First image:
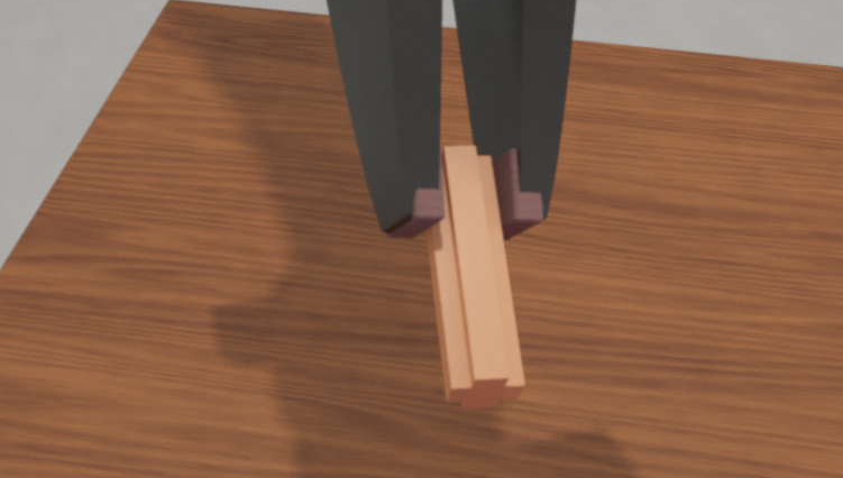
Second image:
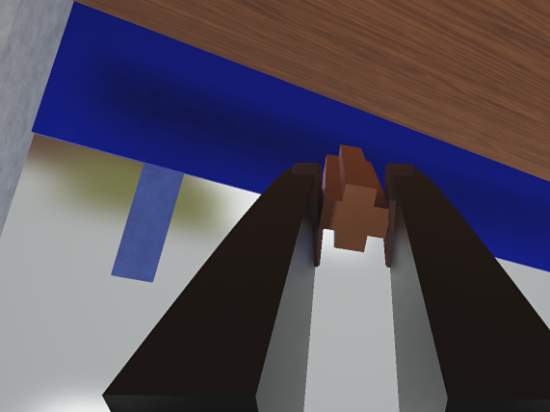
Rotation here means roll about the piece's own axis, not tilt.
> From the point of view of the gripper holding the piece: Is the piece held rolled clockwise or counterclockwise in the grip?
clockwise
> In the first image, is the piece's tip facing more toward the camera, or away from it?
toward
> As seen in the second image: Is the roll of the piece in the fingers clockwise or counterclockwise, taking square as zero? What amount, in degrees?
clockwise, 10 degrees
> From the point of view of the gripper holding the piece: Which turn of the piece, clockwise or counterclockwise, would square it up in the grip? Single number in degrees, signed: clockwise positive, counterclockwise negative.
-10
